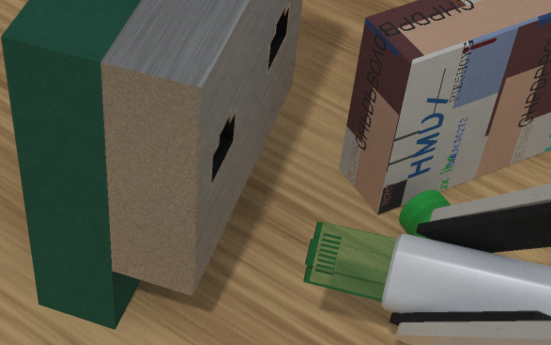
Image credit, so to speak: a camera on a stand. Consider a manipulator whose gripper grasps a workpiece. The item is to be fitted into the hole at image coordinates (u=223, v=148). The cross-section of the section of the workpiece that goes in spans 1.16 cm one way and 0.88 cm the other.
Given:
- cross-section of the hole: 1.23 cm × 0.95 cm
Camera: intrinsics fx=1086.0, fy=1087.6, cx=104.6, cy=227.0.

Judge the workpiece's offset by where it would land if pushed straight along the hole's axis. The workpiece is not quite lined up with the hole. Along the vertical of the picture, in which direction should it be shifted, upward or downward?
Upward
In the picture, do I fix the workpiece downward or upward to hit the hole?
Fix it upward in the picture.
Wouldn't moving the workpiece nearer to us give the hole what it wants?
Yes
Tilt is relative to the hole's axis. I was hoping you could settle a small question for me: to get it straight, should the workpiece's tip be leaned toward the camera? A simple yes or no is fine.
Yes
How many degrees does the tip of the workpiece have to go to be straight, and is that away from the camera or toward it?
4°, toward the camera
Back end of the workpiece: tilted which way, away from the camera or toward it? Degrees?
Toward the camera, 4°
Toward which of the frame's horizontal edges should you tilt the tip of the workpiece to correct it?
Toward the top edge
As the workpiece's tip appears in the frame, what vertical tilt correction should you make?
Tip tilted up
